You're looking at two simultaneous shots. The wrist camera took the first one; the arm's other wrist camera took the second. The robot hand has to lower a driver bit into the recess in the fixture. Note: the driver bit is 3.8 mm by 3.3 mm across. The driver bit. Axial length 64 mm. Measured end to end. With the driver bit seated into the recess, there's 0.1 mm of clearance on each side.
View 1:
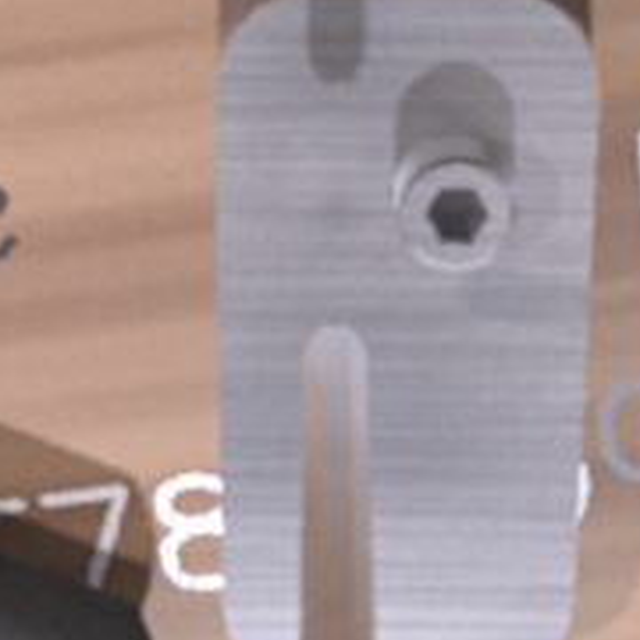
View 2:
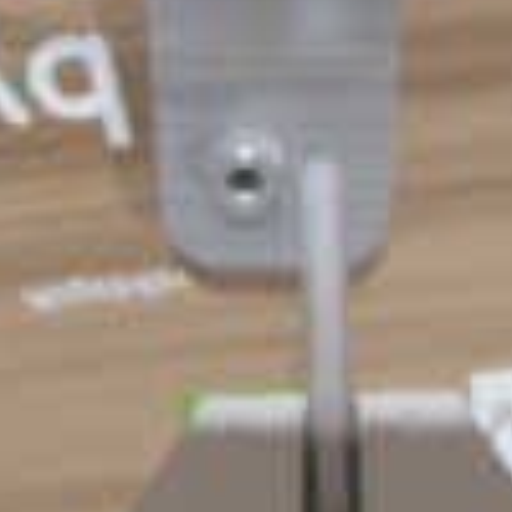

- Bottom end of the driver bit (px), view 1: (335, 348)
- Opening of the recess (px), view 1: (456, 215)
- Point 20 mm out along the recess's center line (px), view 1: (476, 338)
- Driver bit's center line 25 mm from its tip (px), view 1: (336, 583)
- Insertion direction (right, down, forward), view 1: [-0.02, -0.38, 0.92]
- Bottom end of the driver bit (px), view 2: (321, 175)
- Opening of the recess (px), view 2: (244, 184)
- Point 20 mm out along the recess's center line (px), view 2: (237, 299)
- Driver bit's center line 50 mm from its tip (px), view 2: (332, 502)
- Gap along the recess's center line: 7.9 mm
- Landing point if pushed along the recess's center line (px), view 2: (321, 134)
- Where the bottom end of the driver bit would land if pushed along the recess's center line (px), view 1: (334, 300)
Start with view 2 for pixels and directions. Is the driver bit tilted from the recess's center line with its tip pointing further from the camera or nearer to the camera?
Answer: Further
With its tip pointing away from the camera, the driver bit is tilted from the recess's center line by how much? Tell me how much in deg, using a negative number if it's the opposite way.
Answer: 5.7
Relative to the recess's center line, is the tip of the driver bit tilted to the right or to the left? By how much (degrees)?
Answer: 0.0°
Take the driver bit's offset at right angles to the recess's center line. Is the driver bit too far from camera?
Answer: No
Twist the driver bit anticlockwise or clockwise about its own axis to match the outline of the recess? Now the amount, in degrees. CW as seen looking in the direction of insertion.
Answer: Clockwise, 2.0°
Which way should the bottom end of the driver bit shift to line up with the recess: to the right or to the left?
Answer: Left
